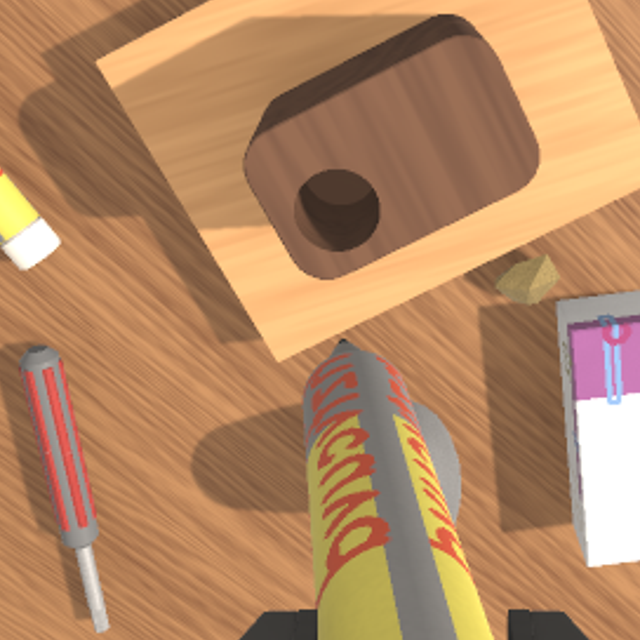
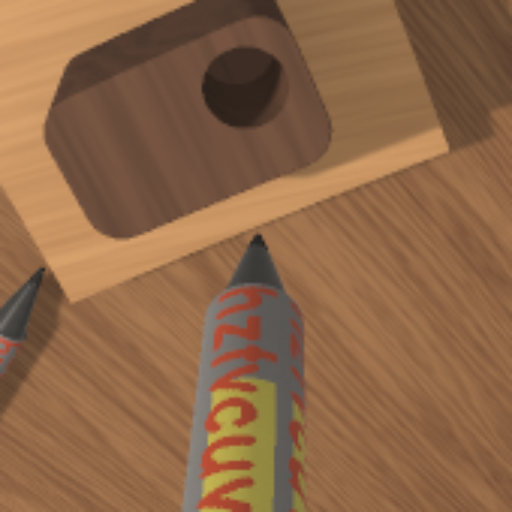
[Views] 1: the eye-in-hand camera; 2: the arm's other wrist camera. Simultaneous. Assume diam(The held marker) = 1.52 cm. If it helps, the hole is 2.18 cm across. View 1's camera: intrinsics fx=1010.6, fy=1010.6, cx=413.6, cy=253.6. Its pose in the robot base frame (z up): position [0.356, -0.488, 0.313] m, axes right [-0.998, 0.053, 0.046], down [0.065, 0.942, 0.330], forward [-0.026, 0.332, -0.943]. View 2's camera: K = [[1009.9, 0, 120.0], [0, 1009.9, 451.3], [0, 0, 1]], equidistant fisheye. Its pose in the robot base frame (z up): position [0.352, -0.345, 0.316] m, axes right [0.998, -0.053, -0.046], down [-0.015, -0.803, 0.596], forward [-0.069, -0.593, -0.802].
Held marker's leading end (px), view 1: (343, 342)
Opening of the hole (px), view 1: (337, 210)
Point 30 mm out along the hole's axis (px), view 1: (333, 249)
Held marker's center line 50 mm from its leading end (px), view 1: (369, 470)
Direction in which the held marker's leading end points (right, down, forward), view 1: [-0.13, -0.23, 0.96]
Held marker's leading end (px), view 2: (257, 237)
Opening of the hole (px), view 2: (245, 88)
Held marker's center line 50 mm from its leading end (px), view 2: (249, 424)
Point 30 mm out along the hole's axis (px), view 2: (254, 124)
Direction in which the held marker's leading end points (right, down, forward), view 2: [0.13, -0.67, 0.73]
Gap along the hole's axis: 86.1 mm
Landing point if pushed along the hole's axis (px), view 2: (231, 97)
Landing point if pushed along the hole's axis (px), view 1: (350, 200)
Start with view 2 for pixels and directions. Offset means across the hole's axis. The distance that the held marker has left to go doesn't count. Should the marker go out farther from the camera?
No
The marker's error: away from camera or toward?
Away from the camera.
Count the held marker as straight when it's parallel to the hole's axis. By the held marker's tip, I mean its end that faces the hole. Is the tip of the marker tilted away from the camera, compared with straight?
No
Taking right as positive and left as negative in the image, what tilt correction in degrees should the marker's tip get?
-6°
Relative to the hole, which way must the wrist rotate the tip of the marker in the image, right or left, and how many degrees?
Left, 6 degrees
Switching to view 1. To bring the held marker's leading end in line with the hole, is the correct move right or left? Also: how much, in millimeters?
Left, 3.1 mm
